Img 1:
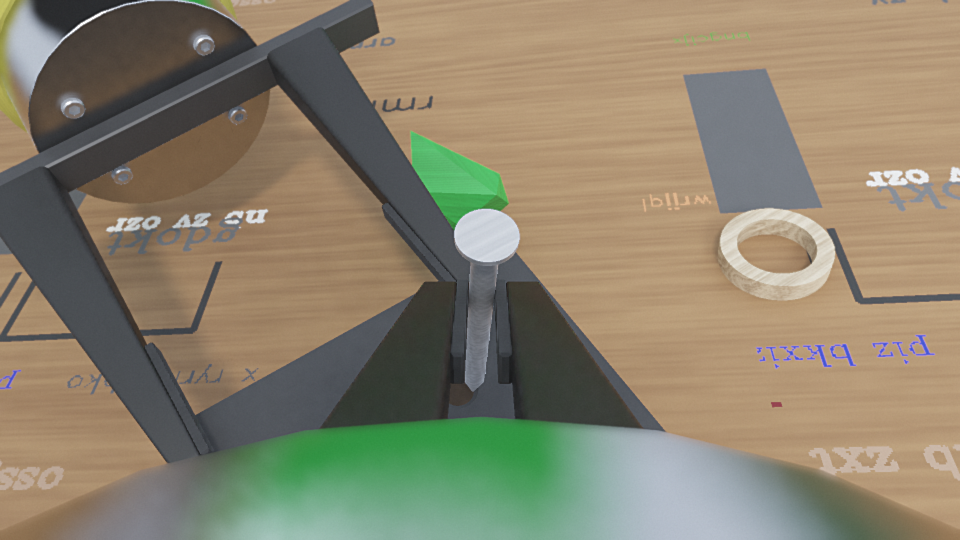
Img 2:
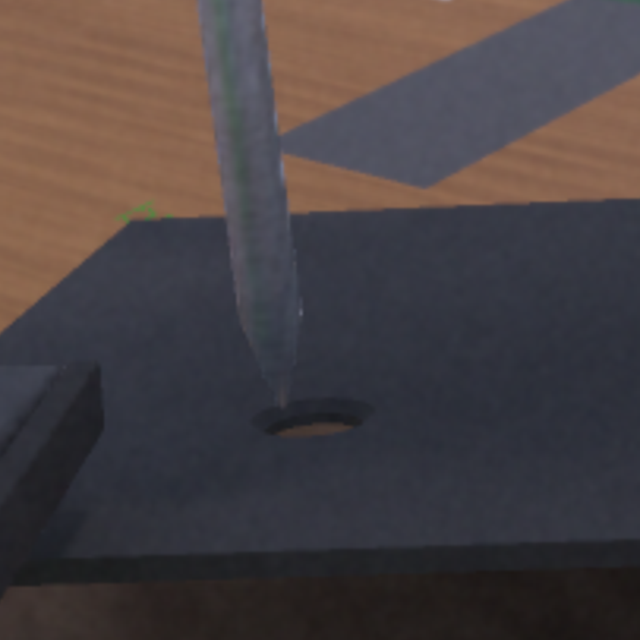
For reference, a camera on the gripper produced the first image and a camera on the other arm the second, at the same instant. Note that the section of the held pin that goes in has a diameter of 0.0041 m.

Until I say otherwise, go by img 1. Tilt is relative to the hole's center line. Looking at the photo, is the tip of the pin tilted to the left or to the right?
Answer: To the left.

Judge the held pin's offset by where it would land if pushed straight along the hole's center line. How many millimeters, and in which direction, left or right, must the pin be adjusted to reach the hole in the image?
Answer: 3.0 mm, left
